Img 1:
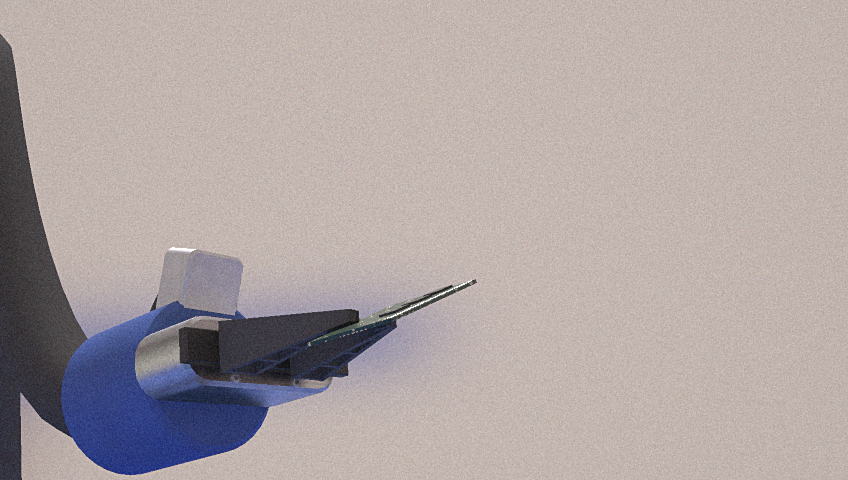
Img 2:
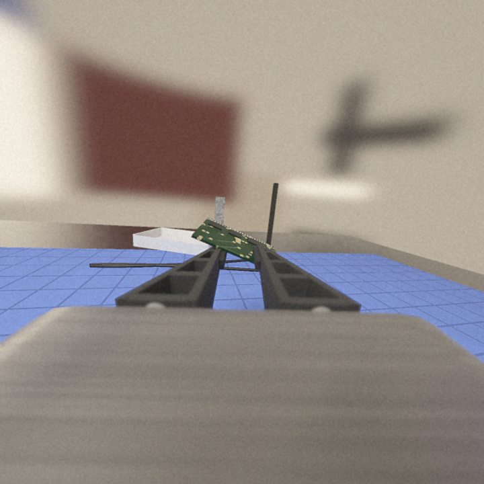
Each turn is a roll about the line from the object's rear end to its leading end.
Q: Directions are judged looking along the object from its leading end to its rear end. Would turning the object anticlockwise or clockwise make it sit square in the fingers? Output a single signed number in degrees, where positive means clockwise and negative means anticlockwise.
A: 23

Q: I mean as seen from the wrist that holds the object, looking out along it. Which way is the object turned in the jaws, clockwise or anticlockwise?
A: Clockwise

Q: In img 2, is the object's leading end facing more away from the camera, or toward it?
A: Away

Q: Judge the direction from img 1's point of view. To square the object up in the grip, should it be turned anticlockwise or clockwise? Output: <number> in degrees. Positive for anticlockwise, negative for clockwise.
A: -23
